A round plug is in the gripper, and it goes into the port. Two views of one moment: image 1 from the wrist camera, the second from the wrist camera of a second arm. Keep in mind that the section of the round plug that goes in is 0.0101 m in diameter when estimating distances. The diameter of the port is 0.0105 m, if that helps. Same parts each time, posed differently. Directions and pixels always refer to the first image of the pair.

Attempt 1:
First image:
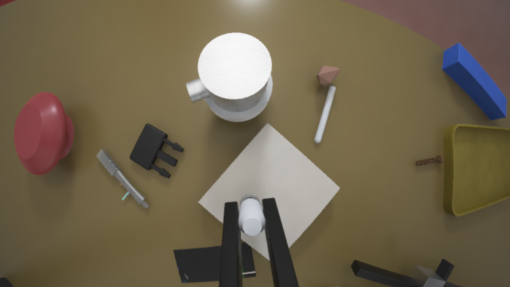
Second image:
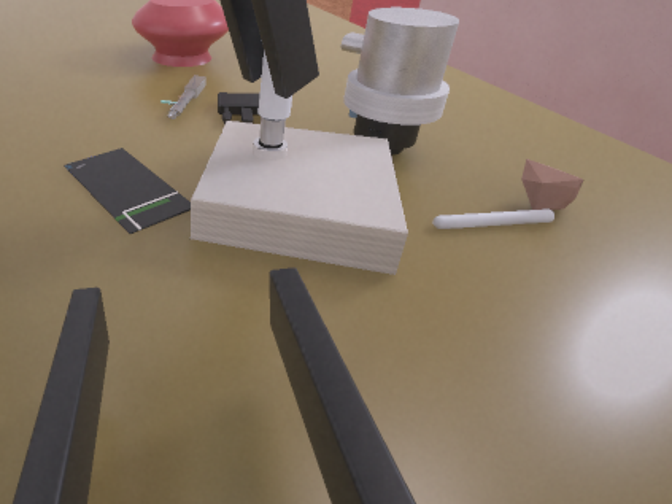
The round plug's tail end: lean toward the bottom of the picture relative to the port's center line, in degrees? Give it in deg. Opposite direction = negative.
0

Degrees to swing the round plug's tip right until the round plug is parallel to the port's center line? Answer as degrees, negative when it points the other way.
0

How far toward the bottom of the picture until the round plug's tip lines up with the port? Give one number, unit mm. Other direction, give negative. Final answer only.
+0.1

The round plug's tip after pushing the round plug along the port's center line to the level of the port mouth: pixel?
[250, 204]

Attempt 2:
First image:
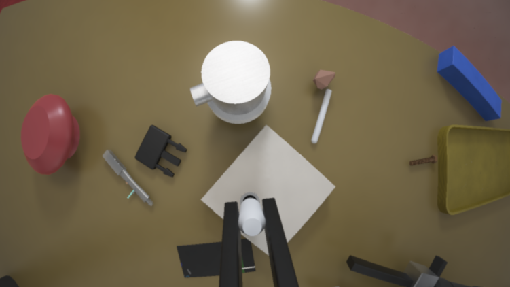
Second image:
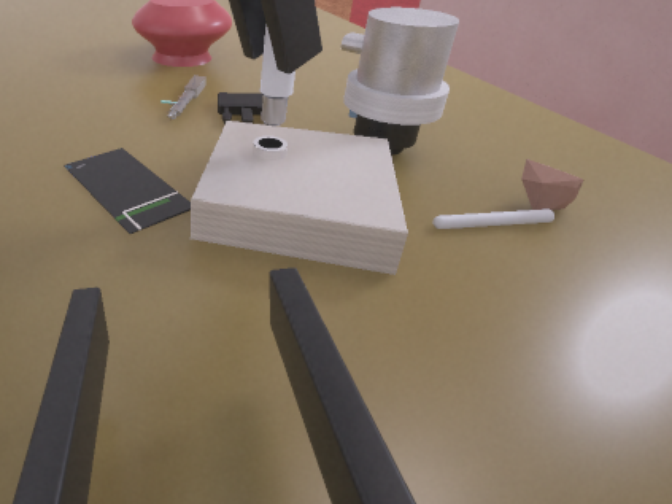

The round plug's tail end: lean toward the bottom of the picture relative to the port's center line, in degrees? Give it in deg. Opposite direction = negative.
0

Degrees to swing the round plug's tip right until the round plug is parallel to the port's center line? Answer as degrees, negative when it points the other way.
0

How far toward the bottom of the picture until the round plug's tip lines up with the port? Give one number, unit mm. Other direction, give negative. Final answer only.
0.0

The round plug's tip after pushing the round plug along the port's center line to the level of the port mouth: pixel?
[250, 201]
